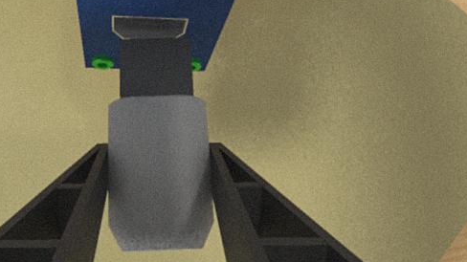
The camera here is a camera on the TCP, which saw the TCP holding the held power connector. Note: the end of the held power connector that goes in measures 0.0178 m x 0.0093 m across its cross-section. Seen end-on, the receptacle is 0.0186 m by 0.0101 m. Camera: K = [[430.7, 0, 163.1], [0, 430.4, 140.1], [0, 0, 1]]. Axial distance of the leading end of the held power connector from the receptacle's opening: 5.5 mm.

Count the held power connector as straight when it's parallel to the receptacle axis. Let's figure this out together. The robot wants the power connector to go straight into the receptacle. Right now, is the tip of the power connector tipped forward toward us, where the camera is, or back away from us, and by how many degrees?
Forward toward us, 2 degrees.
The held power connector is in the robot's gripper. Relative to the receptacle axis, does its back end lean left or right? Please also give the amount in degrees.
1 degree right
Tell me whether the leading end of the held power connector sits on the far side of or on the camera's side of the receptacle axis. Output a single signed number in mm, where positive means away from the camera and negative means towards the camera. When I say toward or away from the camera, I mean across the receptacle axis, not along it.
0
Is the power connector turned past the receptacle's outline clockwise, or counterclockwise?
counterclockwise
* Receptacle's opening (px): (149, 29)
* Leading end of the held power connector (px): (155, 46)
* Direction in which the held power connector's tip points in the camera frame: [-0.04, -0.96, 0.27]
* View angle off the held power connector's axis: 62 degrees
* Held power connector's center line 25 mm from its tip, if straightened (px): (156, 137)
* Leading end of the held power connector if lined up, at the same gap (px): (149, 47)
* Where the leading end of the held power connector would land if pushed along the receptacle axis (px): (154, 28)
